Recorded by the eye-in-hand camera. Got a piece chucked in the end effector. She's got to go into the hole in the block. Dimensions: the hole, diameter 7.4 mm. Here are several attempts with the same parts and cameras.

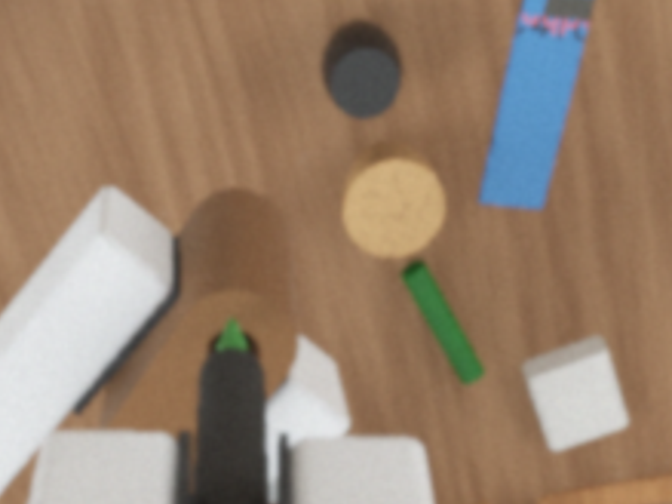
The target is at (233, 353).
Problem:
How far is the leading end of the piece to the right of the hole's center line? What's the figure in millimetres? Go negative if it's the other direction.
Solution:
0
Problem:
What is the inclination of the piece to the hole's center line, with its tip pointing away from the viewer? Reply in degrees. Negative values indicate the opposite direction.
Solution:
6
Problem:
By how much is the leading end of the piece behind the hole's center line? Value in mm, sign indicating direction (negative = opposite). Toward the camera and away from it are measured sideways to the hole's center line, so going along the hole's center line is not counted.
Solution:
-5
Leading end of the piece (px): (232, 321)

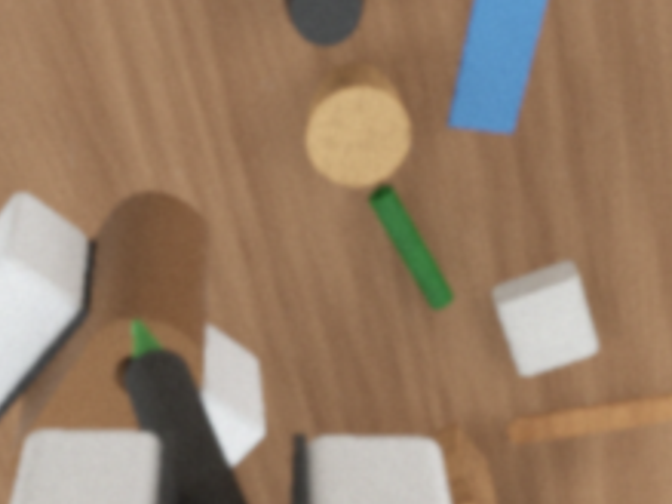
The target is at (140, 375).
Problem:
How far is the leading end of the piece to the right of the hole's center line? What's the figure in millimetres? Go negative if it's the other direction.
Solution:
-1
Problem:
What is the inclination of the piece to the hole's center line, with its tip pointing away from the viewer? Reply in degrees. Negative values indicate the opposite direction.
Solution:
13
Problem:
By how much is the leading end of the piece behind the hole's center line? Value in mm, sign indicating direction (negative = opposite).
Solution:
-9
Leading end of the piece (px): (136, 323)

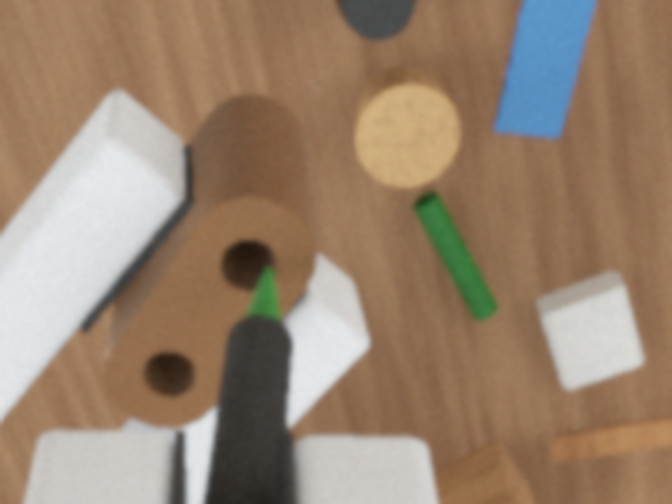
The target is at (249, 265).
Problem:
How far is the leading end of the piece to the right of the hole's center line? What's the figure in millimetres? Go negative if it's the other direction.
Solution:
3
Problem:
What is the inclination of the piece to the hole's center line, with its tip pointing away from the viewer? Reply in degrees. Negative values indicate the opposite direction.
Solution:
0
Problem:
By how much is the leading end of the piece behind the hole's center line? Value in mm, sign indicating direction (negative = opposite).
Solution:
1
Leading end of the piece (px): (268, 271)
